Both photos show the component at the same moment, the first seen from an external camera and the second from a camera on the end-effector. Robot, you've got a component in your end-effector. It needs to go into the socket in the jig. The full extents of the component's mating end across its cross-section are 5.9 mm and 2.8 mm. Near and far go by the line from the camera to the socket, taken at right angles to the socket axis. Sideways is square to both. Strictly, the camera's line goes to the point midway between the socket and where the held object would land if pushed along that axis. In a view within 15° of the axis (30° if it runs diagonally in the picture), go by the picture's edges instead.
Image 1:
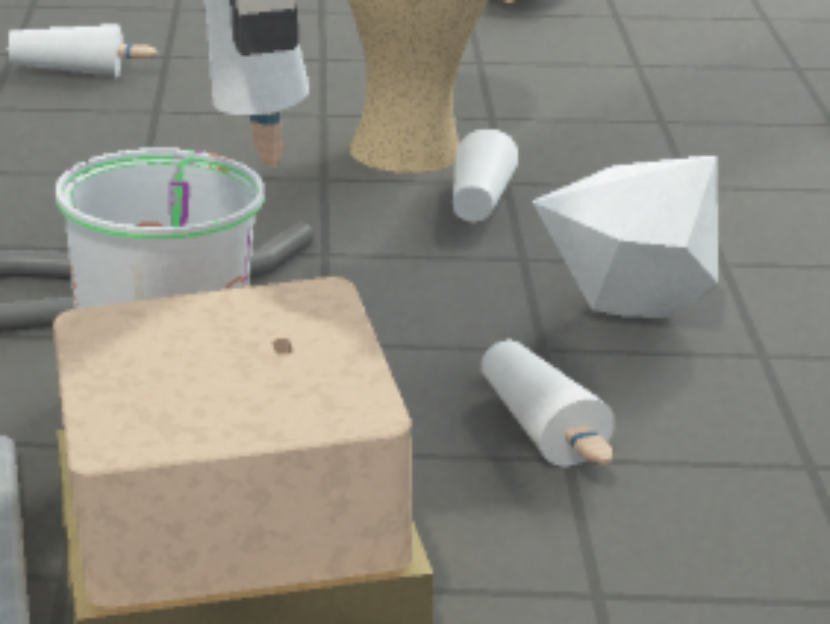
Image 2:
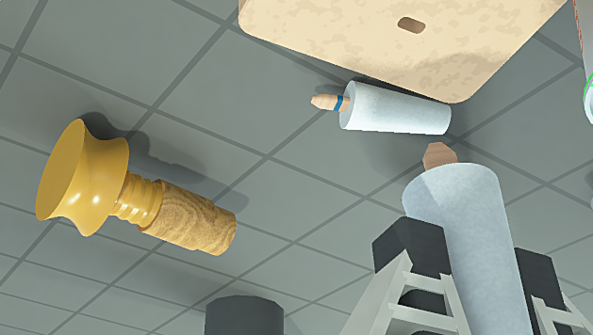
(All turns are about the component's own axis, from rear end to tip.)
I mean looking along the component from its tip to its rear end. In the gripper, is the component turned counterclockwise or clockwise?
clockwise
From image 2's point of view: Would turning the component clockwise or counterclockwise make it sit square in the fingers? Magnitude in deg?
32 degrees clockwise
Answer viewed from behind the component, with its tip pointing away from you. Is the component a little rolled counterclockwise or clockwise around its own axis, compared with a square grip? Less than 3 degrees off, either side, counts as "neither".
counterclockwise
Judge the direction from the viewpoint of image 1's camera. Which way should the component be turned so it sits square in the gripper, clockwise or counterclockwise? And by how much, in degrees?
32 degrees clockwise
